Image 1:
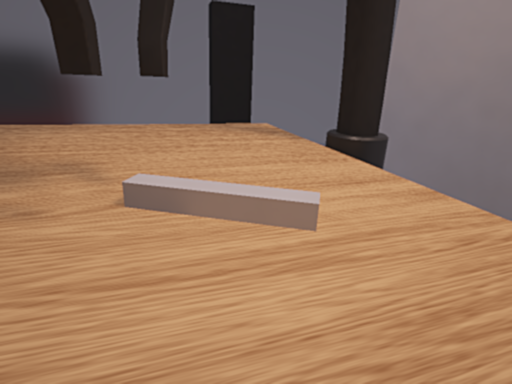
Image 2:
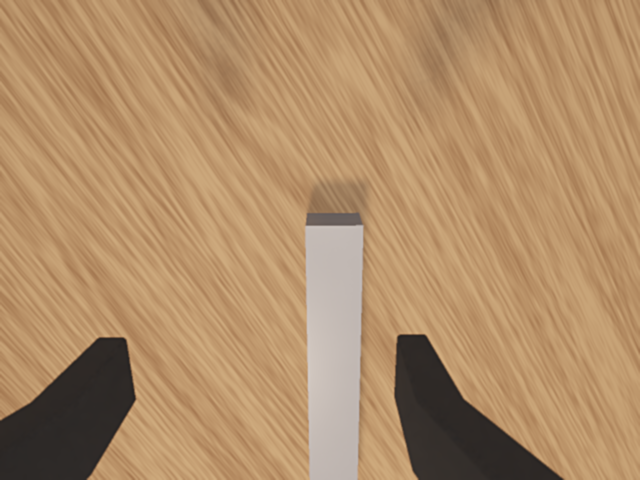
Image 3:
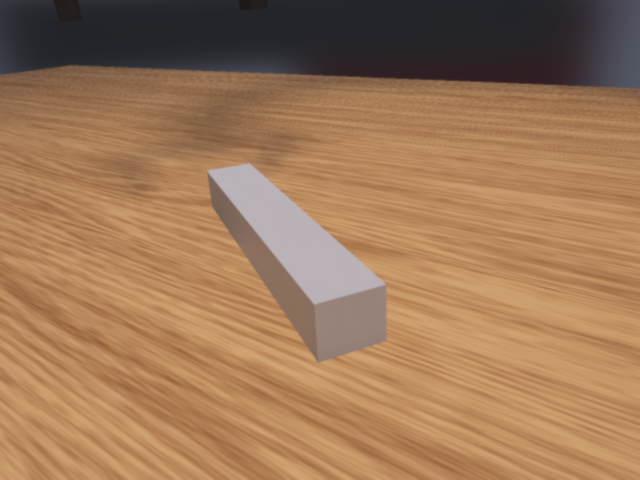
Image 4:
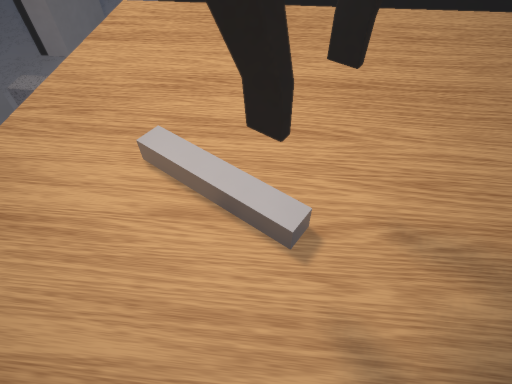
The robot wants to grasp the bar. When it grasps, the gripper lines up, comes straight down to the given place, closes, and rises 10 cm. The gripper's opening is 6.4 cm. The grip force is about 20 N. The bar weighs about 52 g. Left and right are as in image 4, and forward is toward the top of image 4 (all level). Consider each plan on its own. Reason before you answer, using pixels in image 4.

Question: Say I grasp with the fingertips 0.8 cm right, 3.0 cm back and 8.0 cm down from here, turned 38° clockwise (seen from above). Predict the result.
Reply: Open fingertips: (262, 248) and (362, 224)
Their height above the table: 1.0 cm
Way in: clear.
The fingers overlap it by 0.9 cm from their tips.
They only catch its edge, so the first finger pushes it aside.
Answer: A finger catches its edge, and pushes it aside.

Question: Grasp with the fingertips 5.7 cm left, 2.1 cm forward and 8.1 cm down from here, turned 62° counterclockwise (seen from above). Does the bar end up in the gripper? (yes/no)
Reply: Open fingertips: (199, 148) and (231, 208)
Their height above the table: 0.9 cm
Way in: a finger hits the bar at (244, 195).
Answer: no

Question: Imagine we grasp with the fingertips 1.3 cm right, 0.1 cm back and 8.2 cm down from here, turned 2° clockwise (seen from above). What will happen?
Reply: Open fingertips: (289, 232) and (340, 173)
Their height above the table: 0.8 cm
Way in: a finger hits the bar at (279, 215).
Answer: A finger hits the bar on the way in.

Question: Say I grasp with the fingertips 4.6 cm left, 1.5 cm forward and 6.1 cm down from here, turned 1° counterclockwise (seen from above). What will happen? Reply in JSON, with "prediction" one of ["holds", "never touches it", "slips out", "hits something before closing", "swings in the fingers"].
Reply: Open fingertips: (193, 193) and (255, 136)
Their height above the table: 2.9 cm
Way in: clear.
Between the pads: nothing. They close 0.9 cm short of it.
Answer: {"prediction": "never touches it"}

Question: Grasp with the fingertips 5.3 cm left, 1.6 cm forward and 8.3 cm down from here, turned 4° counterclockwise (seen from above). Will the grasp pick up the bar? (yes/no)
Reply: Open fingertips: (189, 214) and (244, 156)
Their height above the table: 0.7 cm
Way in: clear.
The fingers overlap it by 1.2 cm from their tips.
Width at the pads: 2.2 cm
Once gripped, the pads press on it head-on.
Weight: about 52 g
Center of mass: (217, 180), 0.1 cm horizontally from the middle of where it's gripped
The pads can hold that.
Answer: yes

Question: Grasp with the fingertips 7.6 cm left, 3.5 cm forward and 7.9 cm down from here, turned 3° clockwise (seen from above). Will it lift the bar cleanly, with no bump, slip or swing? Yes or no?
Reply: Open fingertips: (154, 186) and (219, 138)
Their height above the table: 1.1 cm
Way in: clear.
The fingers overlap it by 0.9 cm from their tips.
Width at the pads: 2.1 cm
Once gripped, the pads press on it head-on.
Weight: about 52 g
Center of mass: (217, 180), 2.8 cm horizontally from the middle of where it's gripped
The pads can hold that.
Answer: Yes
